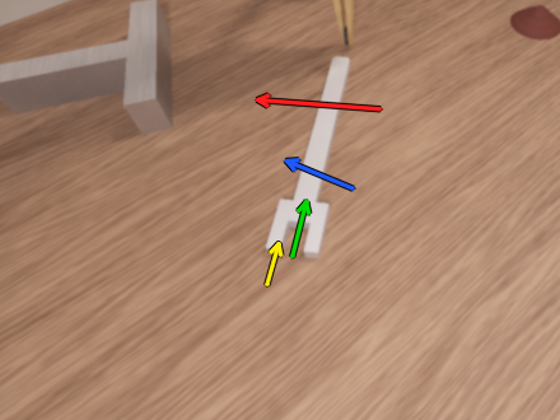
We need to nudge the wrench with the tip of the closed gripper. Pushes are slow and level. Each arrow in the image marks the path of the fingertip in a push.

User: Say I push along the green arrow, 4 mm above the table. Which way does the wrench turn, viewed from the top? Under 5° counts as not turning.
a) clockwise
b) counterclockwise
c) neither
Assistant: c
